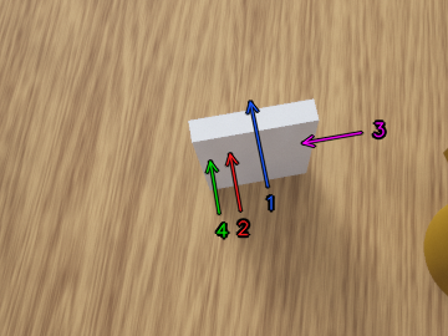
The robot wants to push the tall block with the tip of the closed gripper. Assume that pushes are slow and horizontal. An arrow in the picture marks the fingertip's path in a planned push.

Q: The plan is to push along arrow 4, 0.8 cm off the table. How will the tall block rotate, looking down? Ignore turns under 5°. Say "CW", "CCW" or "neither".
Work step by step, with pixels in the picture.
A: The push goes from [219, 213] to [210, 161].
In the picture, it goes mostly up.
The center of mass is at [255, 150]. Projected to the push's height, it's at [256, 168].
The push's line passes left of the center of mass.
Pushing up, left of the center of mass, turns it clockwise.
Answer: CW
